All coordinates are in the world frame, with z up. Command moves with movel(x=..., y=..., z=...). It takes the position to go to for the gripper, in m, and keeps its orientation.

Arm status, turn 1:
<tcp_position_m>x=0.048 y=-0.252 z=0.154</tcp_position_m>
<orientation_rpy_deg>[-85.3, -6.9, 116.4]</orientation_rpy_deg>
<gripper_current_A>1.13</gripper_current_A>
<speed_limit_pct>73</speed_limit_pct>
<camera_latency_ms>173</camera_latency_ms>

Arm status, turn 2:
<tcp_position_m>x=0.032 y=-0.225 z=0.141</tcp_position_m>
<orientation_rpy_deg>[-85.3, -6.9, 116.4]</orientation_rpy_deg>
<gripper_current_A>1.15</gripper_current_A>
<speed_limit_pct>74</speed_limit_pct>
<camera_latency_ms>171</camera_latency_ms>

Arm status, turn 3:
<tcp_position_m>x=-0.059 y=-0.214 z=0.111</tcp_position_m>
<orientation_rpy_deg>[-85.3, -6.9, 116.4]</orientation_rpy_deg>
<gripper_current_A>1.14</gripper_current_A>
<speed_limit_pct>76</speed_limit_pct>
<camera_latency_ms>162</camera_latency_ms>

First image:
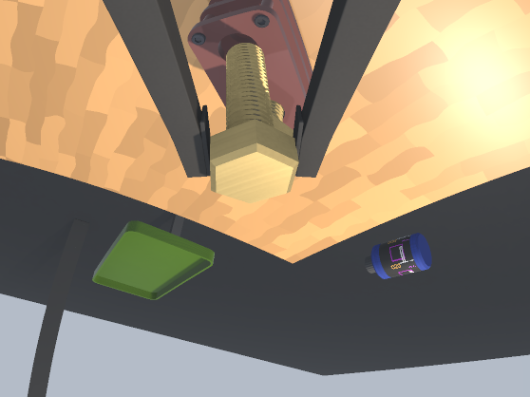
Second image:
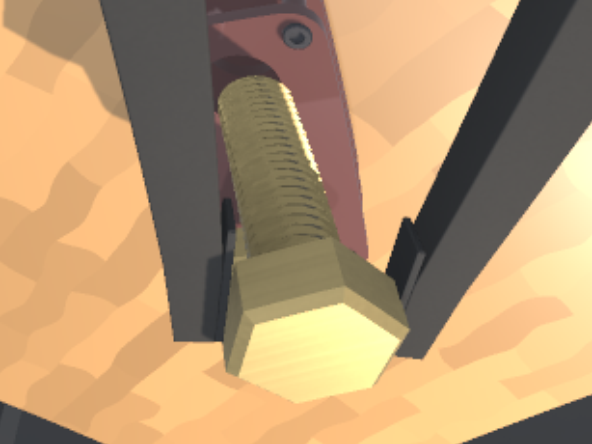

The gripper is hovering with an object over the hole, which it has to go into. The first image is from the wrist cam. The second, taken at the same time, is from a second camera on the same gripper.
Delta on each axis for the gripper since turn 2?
x=-0.091 y=0.011 z=-0.030

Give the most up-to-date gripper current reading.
1.14 A
